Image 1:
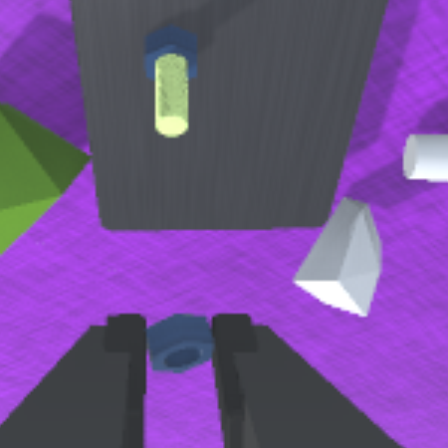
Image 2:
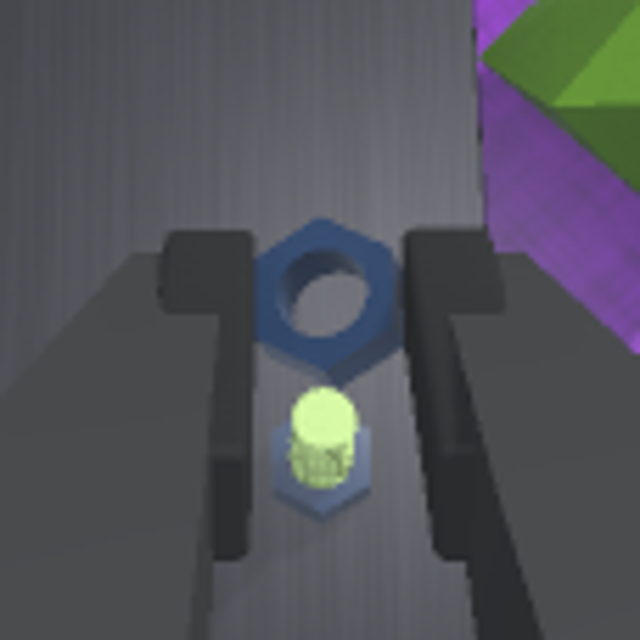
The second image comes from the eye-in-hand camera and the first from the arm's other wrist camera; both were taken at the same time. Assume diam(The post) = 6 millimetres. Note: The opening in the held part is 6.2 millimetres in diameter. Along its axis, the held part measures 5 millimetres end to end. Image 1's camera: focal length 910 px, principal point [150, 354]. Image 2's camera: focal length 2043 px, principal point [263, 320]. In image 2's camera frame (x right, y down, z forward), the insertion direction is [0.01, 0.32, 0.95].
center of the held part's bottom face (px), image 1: [175, 328]
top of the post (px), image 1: [171, 126]
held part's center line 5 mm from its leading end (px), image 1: [182, 357]
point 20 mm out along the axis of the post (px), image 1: [172, 220]
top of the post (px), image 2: [324, 418]
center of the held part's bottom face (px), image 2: [336, 315]
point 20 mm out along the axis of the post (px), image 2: [329, 351]
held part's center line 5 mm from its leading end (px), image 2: [322, 292]
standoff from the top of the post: 43 mm
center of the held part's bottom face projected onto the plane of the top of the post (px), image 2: [323, 467]
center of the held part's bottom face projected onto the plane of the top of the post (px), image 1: [172, 109]

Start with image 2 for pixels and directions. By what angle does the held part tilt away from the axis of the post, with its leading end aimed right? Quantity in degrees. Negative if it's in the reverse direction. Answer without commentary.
13

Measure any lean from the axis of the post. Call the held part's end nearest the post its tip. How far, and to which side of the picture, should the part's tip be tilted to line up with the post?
13° to the left

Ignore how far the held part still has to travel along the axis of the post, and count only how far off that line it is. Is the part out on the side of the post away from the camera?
No
